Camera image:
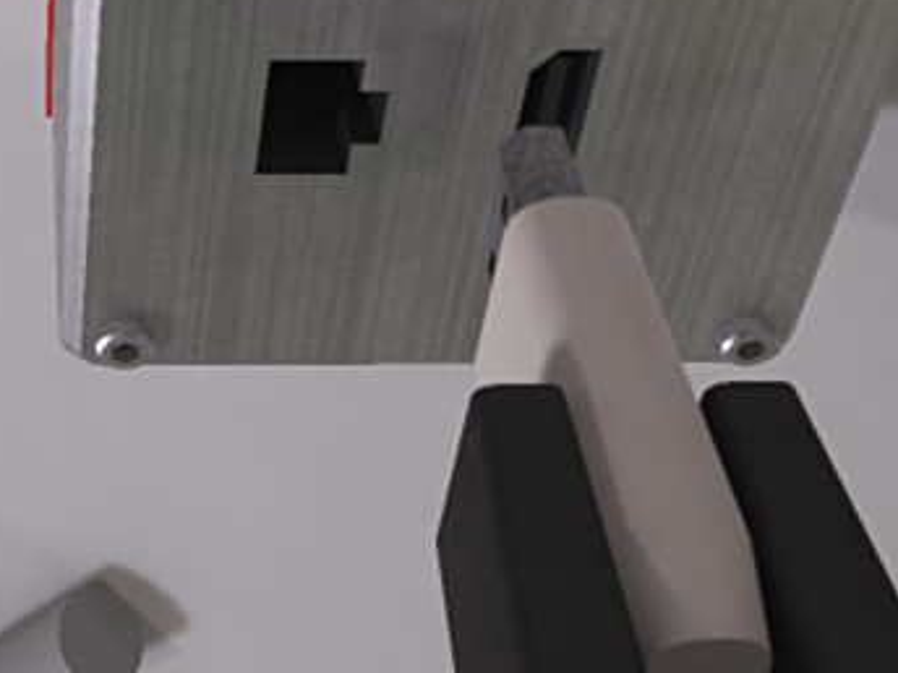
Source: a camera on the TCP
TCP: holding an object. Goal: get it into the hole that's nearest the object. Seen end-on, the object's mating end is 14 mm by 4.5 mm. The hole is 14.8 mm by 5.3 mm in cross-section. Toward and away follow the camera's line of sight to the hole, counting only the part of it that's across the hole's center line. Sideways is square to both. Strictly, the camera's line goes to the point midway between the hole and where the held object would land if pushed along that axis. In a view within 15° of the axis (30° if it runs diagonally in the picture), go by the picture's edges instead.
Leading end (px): (514, 190)
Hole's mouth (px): (551, 118)
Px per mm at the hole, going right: 13.1
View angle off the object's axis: 50°
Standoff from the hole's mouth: 6.8 mm
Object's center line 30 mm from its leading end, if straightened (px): (639, 582)
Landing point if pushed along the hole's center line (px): (492, 122)
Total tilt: 0°
